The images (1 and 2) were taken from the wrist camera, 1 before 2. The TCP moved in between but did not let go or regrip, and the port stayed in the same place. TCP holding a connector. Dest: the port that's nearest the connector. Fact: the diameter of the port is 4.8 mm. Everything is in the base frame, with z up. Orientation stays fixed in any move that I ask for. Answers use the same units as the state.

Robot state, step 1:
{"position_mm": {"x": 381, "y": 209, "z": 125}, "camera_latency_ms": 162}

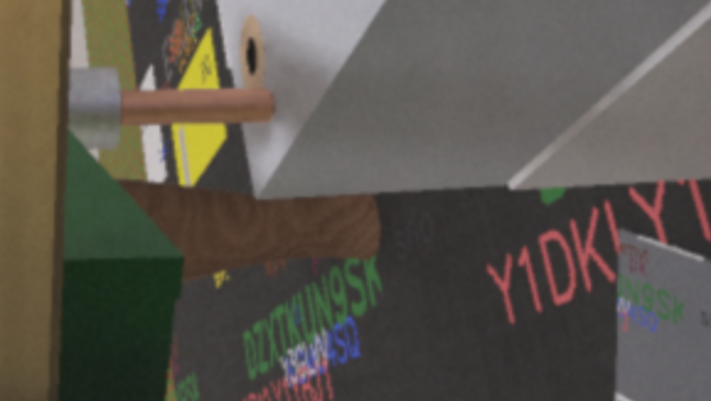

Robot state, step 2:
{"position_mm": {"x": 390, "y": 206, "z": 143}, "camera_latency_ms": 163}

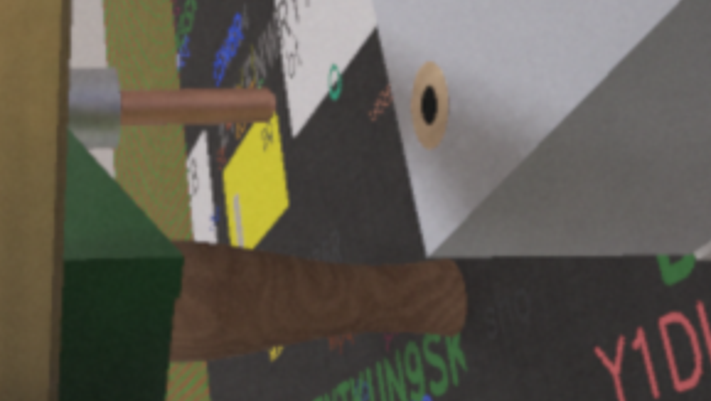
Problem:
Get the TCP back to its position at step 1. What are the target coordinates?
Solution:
{"x": 381, "y": 209, "z": 125}

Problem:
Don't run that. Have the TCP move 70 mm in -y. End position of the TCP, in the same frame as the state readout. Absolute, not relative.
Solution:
{"x": 390, "y": 136, "z": 143}
